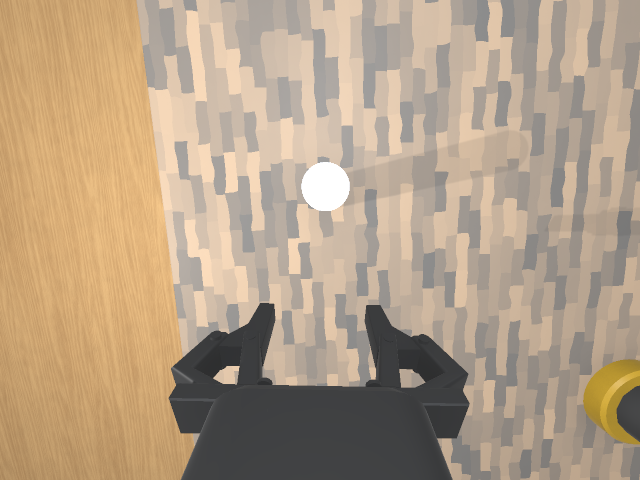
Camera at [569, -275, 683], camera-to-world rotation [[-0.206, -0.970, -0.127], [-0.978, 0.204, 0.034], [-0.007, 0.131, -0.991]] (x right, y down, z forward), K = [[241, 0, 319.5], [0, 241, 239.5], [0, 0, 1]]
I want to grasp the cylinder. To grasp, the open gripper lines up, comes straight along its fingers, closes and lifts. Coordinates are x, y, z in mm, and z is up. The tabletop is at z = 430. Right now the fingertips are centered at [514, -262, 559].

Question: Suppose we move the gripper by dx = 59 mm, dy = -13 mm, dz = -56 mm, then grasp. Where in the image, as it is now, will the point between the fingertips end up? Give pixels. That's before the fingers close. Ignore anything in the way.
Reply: [321, 202]

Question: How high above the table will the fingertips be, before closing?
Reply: 73 mm

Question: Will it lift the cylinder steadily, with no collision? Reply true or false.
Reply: true
